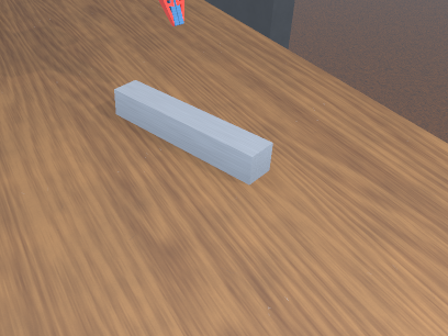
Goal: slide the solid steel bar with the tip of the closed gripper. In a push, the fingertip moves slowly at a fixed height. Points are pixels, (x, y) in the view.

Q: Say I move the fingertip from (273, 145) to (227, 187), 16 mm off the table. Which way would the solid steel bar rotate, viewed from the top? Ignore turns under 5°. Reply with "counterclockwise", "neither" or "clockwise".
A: clockwise
